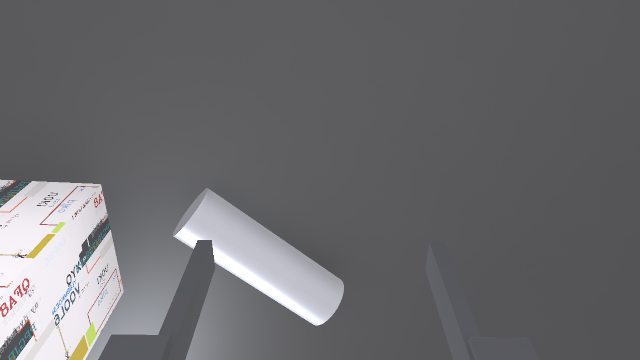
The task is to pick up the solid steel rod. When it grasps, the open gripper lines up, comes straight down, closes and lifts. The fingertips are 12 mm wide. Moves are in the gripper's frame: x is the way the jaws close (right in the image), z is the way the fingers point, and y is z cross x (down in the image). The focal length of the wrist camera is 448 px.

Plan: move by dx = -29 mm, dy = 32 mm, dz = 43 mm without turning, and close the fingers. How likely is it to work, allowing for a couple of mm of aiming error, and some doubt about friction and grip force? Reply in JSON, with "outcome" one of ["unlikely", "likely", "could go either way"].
{"outcome": "could go either way"}

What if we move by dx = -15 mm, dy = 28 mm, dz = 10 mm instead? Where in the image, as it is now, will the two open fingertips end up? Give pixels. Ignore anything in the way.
(189, 294) and (374, 296)
